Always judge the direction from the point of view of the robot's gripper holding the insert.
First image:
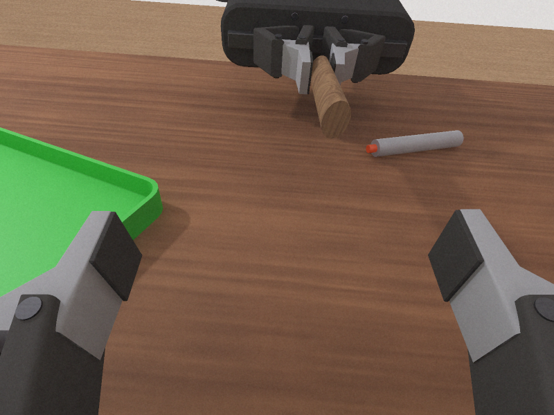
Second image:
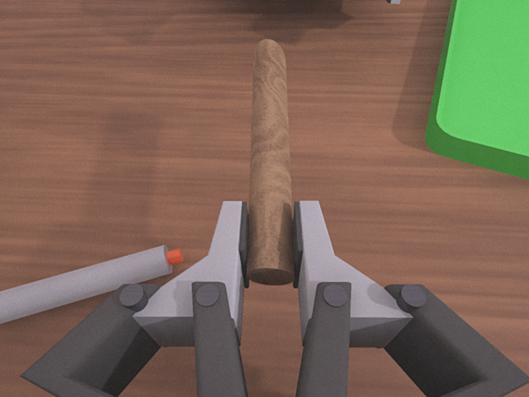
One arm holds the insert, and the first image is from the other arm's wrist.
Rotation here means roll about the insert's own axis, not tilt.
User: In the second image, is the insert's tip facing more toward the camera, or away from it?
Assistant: Away

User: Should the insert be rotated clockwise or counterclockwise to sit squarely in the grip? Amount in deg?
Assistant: Clockwise, 13°
